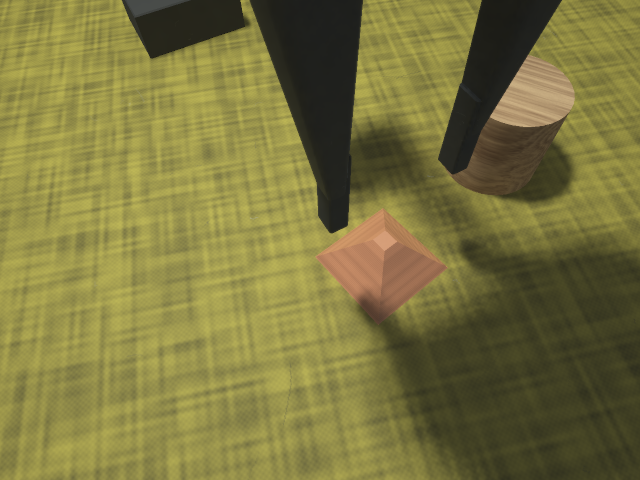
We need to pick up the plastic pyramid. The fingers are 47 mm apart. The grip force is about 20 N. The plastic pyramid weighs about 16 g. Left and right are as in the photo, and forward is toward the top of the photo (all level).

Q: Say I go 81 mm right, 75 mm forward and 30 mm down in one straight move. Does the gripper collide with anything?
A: Yes.
